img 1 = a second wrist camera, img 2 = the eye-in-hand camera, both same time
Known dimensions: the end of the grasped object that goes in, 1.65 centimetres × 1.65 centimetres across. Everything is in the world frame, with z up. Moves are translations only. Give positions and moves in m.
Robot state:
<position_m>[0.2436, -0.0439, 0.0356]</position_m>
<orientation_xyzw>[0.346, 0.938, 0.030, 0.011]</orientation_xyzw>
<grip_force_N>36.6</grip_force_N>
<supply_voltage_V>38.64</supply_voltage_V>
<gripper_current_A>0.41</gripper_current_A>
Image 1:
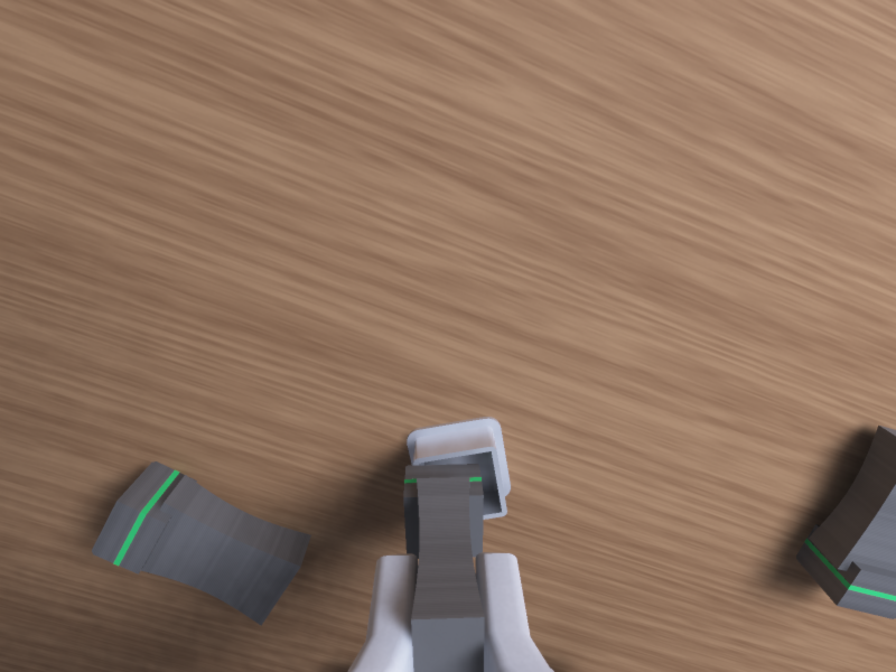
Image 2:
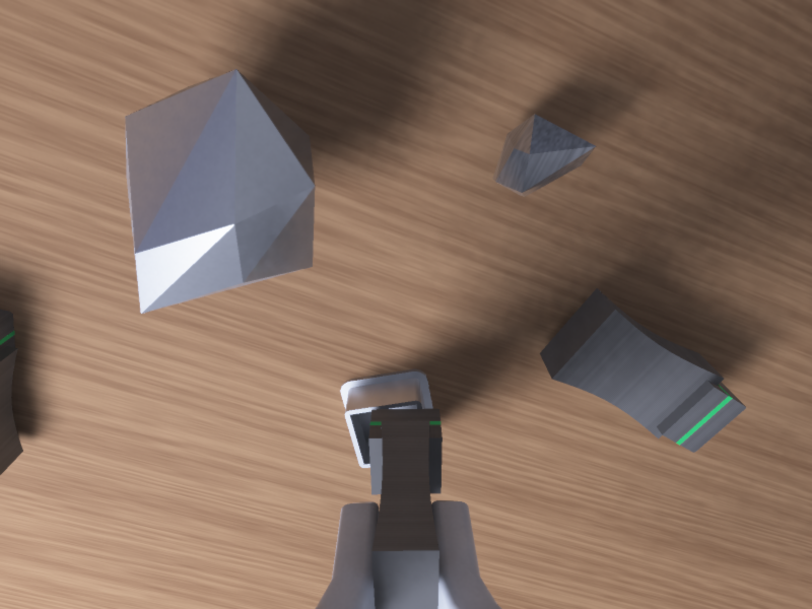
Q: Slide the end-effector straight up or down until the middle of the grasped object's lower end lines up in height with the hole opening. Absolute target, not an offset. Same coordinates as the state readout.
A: [0.2436, -0.0439, 0.0349]

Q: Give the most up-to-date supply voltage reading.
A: 38.64 V
